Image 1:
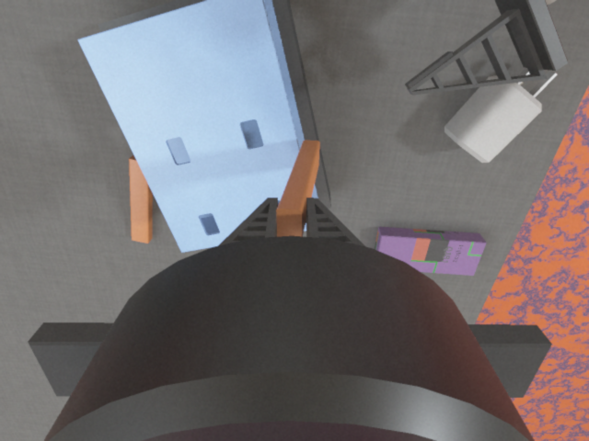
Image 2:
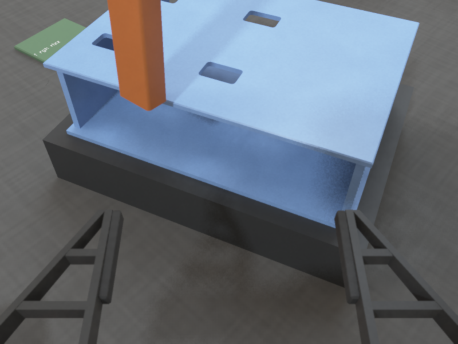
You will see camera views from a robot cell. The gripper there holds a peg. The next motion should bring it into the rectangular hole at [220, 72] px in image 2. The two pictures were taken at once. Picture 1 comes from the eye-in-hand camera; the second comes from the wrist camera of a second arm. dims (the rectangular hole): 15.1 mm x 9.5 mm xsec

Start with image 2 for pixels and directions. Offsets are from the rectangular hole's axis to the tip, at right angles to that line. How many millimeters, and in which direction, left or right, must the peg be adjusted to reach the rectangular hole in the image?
28.4 mm, right
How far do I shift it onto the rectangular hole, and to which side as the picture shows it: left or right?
28.4 mm to the right
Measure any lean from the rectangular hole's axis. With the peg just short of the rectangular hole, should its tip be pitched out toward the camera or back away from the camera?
Back away from the camera
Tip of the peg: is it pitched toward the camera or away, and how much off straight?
Toward, 4°
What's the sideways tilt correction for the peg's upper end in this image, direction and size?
Left, 3°
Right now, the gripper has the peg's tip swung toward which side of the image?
Left
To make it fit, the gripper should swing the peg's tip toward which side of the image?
Right
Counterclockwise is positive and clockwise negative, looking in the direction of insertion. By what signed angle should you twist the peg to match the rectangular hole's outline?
+14°
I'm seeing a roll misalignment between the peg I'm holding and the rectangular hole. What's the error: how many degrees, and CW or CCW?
14° CW
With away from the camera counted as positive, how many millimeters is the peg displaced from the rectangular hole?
-16.5 mm
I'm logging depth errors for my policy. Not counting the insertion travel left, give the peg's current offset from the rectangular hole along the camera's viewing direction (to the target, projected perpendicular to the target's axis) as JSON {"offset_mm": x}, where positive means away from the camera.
{"offset_mm": -16.5}
